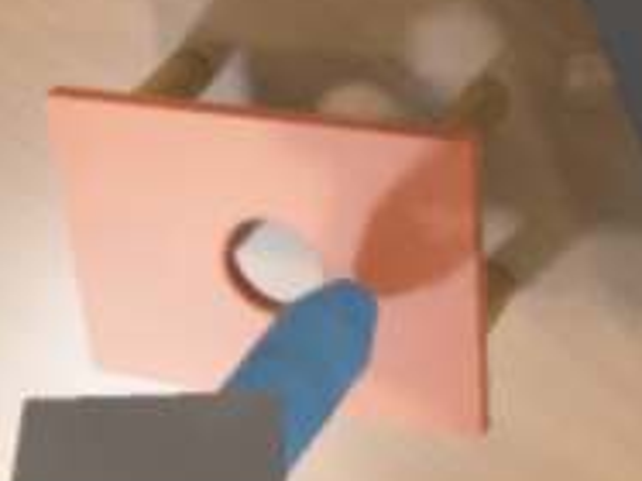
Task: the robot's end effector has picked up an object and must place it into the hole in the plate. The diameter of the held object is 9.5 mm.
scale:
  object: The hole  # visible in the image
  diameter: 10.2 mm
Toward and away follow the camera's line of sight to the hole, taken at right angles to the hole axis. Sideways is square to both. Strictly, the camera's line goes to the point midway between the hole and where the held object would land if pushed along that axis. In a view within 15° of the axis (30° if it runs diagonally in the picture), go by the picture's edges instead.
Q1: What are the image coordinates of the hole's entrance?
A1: (271, 268)
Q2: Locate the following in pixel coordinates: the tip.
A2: (352, 303)
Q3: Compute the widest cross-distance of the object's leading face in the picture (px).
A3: 61 px
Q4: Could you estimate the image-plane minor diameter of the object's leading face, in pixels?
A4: 42 px
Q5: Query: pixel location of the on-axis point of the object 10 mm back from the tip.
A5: (301, 368)
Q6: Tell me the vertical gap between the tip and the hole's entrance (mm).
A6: 2.8 mm
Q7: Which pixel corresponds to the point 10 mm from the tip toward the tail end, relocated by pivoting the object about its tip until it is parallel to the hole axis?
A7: (308, 359)
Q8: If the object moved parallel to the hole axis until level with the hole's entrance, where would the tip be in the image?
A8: (363, 288)
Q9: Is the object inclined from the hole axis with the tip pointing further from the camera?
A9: no
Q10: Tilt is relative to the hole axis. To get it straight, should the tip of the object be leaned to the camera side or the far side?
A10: Lean it 8° to the far side.
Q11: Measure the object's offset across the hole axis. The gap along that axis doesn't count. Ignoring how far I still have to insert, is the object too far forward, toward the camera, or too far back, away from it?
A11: It's too far forward.
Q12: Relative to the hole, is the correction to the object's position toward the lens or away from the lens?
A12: Away from the lens
